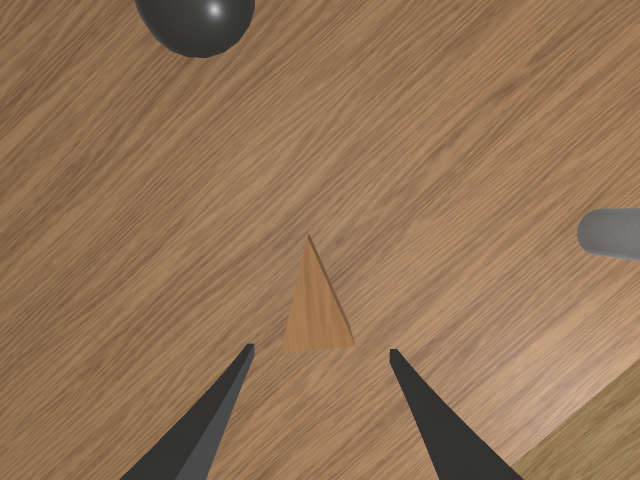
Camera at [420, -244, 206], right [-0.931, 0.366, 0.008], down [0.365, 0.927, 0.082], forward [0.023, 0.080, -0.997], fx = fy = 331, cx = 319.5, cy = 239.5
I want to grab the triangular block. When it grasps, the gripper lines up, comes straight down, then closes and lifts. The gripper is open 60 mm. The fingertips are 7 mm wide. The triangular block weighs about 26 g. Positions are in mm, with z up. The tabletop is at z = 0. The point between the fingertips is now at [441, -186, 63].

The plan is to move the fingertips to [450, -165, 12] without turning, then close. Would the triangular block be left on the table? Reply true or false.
true

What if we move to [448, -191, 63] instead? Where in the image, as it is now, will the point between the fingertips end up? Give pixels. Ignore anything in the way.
[303, 347]
